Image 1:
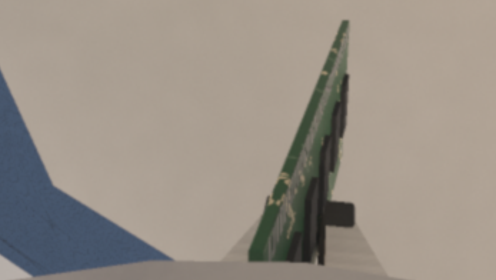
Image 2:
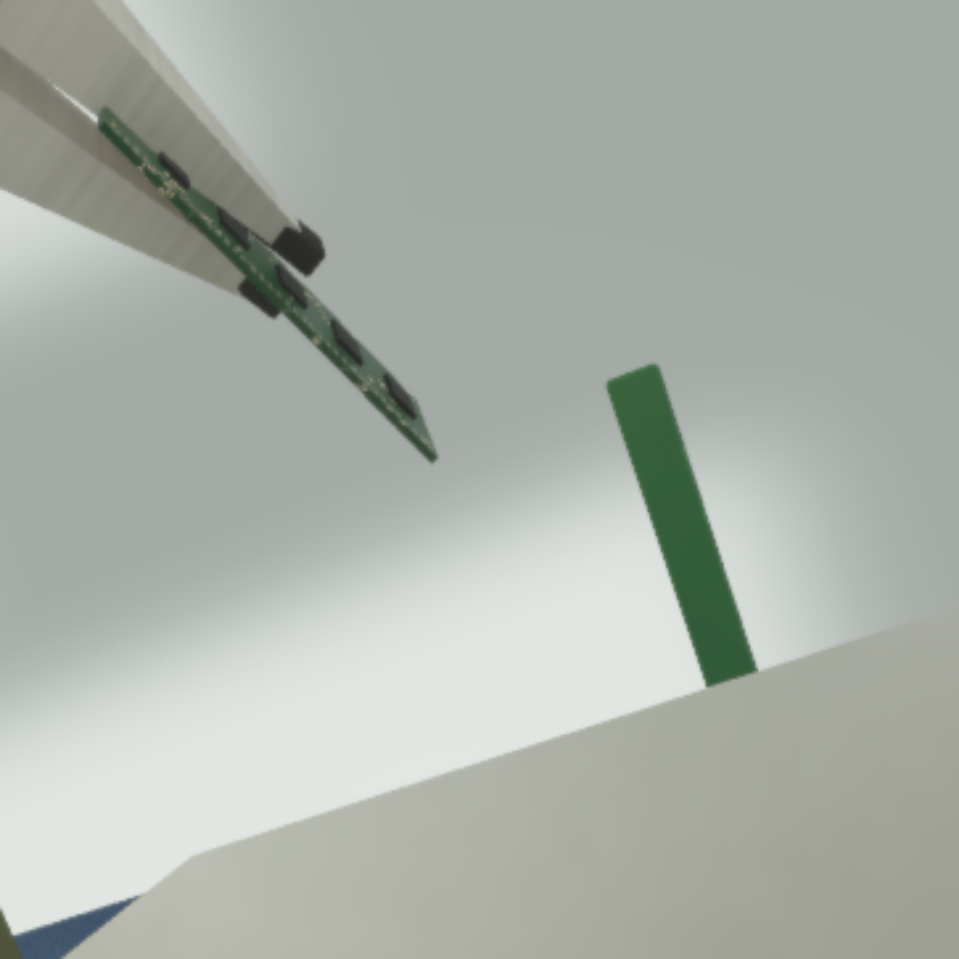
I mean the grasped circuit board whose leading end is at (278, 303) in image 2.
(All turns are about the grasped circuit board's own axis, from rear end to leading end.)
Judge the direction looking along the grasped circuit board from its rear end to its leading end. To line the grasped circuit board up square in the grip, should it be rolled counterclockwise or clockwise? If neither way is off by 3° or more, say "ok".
Clockwise

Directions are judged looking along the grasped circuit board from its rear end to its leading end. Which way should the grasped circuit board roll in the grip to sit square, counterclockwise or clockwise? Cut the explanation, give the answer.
Clockwise

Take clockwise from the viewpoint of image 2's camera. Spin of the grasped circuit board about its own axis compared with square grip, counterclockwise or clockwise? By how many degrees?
6° clockwise

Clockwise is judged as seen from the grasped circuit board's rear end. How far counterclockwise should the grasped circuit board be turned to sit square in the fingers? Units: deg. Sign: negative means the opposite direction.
-6
